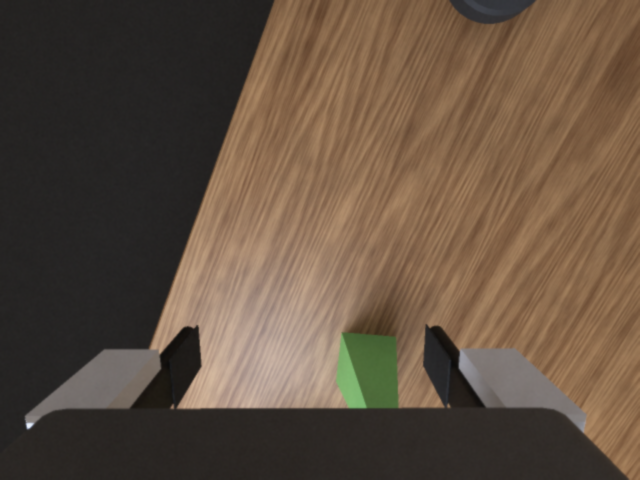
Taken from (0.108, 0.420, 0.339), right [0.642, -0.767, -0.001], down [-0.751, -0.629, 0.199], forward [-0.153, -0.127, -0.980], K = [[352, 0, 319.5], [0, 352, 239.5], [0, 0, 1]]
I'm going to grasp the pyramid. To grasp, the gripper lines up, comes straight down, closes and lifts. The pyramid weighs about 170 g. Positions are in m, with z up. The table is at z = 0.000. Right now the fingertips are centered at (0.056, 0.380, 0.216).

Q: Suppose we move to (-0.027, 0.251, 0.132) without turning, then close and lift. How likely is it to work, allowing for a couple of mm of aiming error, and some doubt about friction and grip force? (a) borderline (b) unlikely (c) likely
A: a

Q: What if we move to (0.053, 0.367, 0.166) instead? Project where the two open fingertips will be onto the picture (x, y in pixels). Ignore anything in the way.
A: (247, 317) and (409, 316)

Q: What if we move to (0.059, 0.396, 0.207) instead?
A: (179, 305) and (392, 304)

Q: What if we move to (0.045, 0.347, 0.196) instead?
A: (259, 384) and (447, 384)

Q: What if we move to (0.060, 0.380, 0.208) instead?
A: (212, 328) and (424, 328)

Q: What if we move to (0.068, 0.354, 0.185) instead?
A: (281, 327) and (462, 327)

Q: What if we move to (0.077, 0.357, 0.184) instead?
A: (290, 308) and (471, 308)

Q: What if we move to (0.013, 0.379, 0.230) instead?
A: (118, 449) and (354, 449)
